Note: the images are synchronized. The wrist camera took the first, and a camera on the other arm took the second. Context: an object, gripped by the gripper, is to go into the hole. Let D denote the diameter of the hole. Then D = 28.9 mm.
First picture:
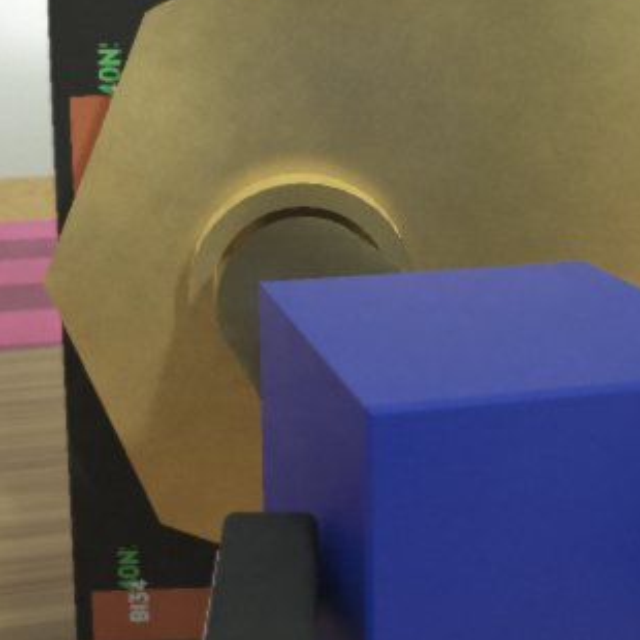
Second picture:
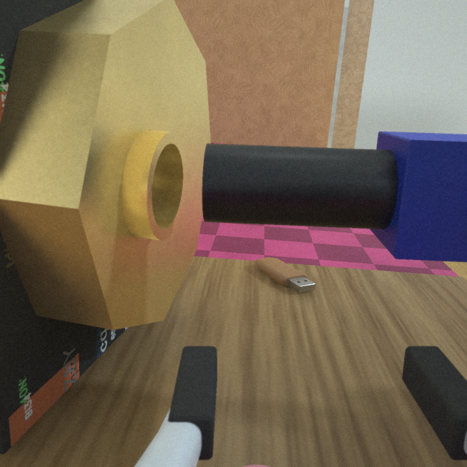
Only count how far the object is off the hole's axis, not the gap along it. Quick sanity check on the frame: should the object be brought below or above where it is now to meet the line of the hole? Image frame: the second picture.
Below
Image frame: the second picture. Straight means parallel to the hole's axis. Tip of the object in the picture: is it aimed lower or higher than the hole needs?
lower
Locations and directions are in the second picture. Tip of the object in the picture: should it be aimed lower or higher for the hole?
higher
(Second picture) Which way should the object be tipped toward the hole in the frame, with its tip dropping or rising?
rising
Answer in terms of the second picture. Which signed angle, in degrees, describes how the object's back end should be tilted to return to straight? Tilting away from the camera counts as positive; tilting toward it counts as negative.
-10°
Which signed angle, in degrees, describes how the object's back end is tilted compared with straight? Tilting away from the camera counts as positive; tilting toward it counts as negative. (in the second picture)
+10°
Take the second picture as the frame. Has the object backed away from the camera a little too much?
No
